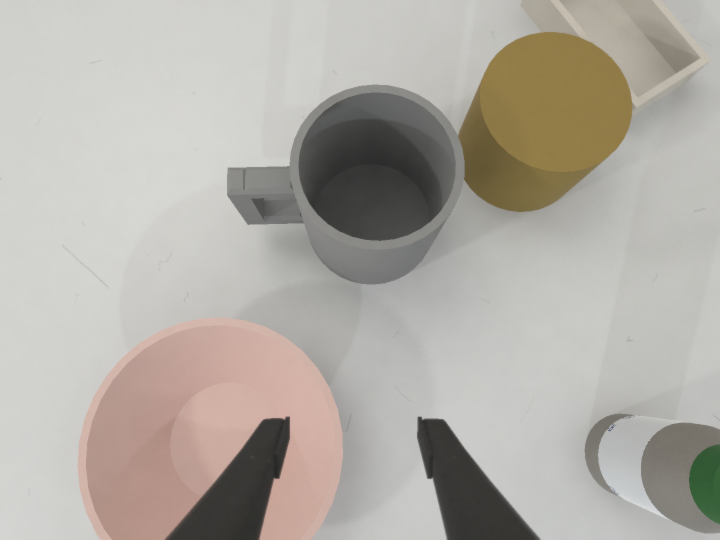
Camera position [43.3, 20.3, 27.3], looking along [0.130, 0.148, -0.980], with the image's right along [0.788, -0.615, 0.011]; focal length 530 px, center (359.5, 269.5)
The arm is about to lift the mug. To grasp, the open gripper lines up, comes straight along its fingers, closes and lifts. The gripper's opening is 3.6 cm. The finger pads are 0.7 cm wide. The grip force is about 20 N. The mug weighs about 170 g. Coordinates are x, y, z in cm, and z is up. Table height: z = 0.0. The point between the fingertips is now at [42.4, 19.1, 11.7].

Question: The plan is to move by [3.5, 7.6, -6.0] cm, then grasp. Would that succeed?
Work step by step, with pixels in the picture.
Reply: Open fingertips: [266, 214] and [351, 214]
Their height above the table: 5.7 cm
Way in: clear.
The fingers overlap it by 2.3 cm from their tips.
Width at the pads: 1.0 cm
Once gripped, the pads press on it about 10° from head-on.
Weight: about 170 g
Center of mass: [359, 201]
The pads can hold that.
Answer: Yes

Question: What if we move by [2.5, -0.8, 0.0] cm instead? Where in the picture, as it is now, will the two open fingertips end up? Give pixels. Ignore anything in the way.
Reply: [376, 394] and [501, 394]

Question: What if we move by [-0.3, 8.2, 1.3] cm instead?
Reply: [100, 198] and [229, 199]

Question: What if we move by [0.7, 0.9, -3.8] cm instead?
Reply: [304, 384] and [405, 384]

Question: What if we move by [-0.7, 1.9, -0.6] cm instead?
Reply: [236, 387] and [357, 387]
